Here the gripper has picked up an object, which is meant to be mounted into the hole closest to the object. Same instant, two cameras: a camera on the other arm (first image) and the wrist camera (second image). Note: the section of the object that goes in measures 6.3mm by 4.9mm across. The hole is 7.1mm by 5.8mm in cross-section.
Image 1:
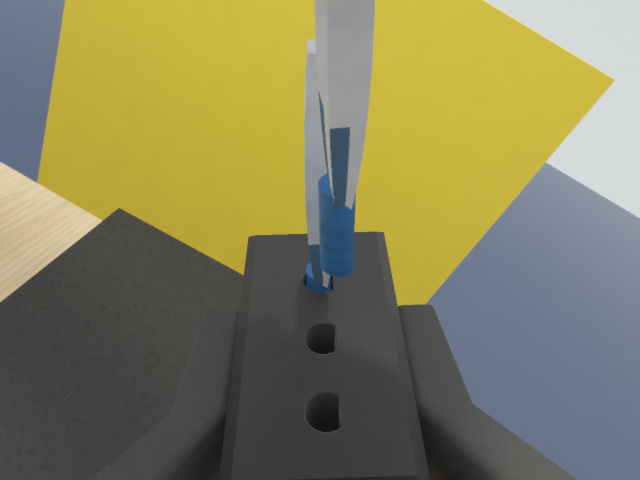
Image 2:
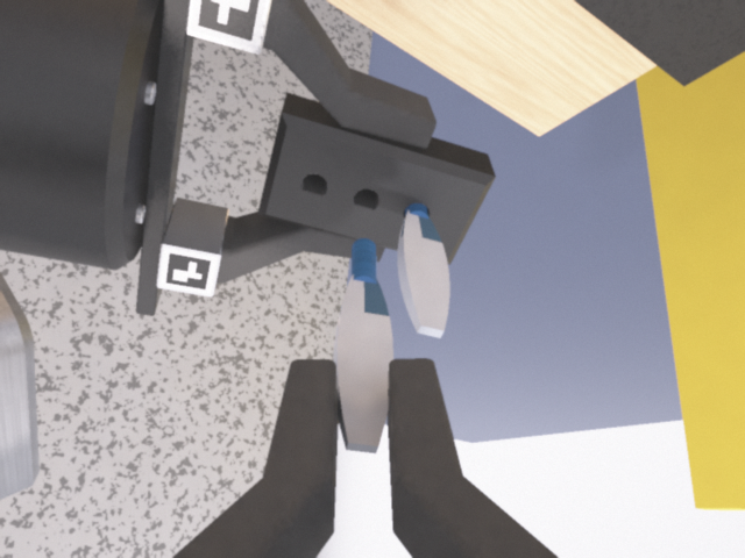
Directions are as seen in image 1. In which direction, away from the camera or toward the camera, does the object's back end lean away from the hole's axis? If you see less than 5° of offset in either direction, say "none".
none
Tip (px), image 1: (339, 264)
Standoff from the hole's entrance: 19 mm
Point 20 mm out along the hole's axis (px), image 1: (321, 260)
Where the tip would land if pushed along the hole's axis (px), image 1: (338, 335)
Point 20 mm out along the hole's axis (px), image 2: (366, 241)
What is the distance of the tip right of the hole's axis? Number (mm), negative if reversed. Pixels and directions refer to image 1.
3
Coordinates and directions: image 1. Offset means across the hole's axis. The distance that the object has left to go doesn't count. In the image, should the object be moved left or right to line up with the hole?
Left
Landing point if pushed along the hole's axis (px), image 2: (364, 209)
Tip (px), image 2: (364, 247)
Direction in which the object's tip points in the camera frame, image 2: [0.00, -0.64, 0.77]
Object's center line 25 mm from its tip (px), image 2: (363, 312)
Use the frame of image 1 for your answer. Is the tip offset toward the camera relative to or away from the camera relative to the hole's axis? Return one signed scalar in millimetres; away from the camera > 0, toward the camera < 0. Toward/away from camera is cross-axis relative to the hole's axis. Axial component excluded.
0
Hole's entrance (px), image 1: (323, 337)
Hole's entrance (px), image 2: (366, 200)
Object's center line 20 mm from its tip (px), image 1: (340, 157)
